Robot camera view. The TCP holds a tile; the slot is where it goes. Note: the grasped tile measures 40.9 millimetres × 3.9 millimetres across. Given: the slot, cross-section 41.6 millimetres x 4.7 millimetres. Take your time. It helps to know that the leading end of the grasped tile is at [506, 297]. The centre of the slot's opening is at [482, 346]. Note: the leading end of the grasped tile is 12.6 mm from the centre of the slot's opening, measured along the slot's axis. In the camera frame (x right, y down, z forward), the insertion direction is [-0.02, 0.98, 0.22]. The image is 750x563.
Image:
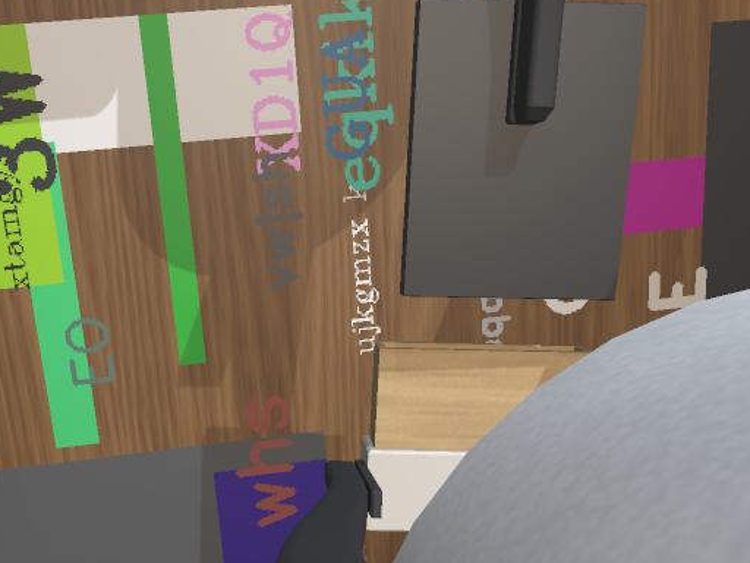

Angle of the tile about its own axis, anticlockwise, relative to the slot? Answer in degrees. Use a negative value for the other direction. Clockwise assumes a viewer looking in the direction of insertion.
2
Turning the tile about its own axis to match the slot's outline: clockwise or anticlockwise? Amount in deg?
Clockwise, 2°
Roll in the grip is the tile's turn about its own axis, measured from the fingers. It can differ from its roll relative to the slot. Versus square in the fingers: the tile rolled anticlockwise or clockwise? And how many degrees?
Clockwise, 5°
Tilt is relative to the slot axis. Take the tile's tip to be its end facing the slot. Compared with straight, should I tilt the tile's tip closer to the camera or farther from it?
Farther from the camera.
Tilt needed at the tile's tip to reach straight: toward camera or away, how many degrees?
Away, 2°
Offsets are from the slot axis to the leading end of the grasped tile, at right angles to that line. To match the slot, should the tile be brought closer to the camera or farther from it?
Farther
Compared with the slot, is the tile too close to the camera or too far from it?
Too close
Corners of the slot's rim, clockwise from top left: [384, 342], [574, 346], [583, 351], [387, 346]
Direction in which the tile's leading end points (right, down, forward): [-0.02, 0.98, 0.19]
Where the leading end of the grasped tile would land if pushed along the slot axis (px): [500, 361]
